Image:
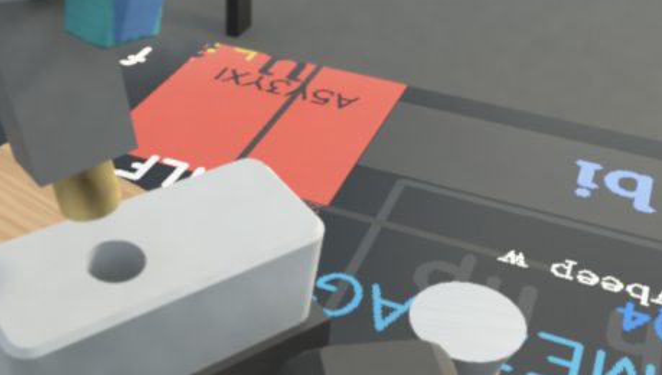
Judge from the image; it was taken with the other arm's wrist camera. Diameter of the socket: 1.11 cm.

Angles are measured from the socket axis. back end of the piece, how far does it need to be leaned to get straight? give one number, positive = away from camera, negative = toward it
-10°

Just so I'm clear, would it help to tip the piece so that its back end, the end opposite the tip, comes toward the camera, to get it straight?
Yes

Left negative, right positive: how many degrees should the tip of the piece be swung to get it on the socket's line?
-9°

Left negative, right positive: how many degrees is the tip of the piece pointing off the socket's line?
9°

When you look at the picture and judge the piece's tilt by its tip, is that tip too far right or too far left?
The tip is too far right.

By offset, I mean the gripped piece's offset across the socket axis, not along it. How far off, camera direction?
4 mm too far from the camera.

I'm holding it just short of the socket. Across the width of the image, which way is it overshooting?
To the left.

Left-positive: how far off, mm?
3 mm
